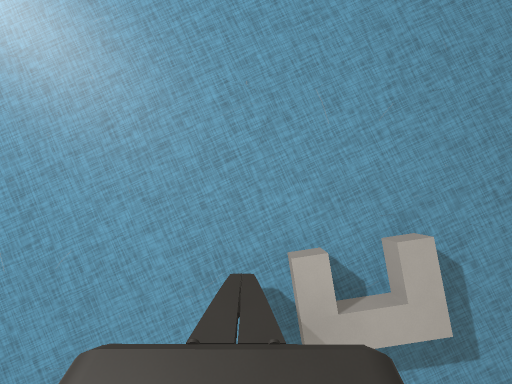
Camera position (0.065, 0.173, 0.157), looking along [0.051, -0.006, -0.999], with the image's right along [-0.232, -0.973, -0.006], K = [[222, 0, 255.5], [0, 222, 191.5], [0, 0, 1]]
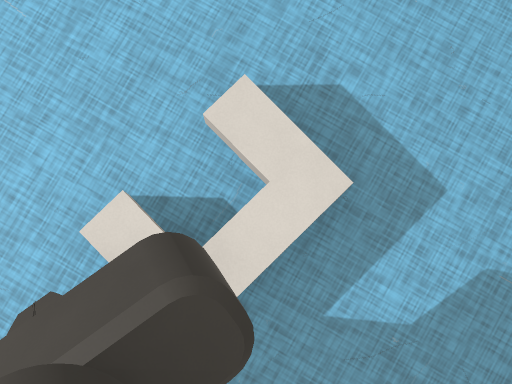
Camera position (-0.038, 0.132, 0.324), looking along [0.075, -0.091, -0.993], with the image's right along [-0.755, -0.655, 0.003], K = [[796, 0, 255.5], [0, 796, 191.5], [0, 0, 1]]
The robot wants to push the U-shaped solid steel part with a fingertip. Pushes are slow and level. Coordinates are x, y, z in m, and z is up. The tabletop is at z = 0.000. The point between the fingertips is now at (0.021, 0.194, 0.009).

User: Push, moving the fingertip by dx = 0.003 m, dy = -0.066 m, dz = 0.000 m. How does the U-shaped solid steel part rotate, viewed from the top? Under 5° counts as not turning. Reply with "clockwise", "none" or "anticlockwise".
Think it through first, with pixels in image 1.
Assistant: The push goes from (242, 275) to (339, 248).
In image 1, it goes mostly right.
The center of mass is at (365, 299).
The push's line passes above the center of mass.
Pushing right, above the center of mass, turns it clockwise.
Answer: clockwise

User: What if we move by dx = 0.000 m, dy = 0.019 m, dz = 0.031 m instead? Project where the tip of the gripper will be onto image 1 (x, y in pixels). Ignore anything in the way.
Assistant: (202, 304)

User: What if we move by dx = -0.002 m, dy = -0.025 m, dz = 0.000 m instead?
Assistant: (280, 269)

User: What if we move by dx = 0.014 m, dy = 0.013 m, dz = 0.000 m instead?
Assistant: (218, 259)
